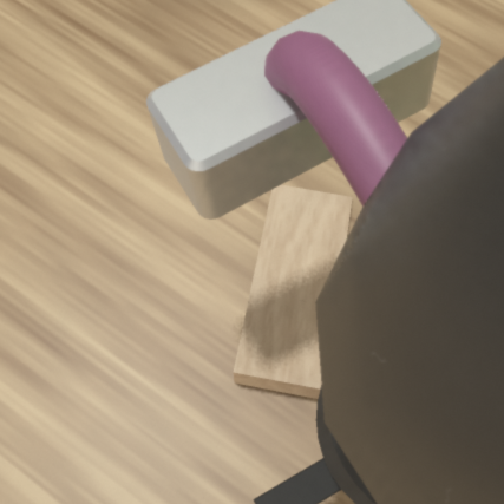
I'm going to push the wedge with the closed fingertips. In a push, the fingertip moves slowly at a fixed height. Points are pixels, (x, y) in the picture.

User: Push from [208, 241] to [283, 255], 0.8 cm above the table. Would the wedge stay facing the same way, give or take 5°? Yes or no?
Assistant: No
